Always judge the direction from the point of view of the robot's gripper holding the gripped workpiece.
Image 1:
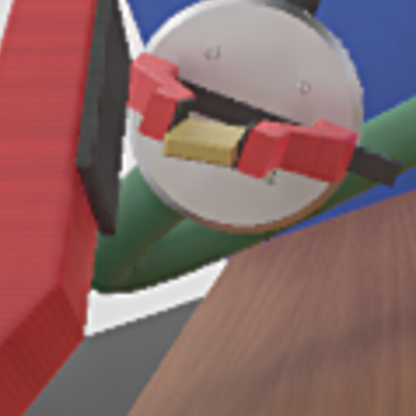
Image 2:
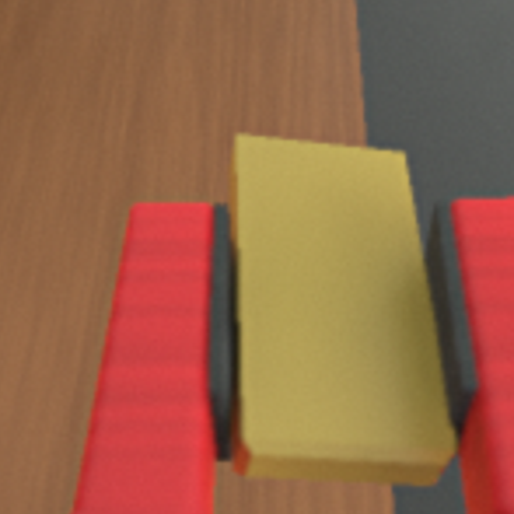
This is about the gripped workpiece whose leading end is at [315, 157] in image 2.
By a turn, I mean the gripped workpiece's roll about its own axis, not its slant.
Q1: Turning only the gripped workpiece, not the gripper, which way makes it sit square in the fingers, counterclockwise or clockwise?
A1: Counterclockwise

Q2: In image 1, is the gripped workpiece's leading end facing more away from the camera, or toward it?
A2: Toward
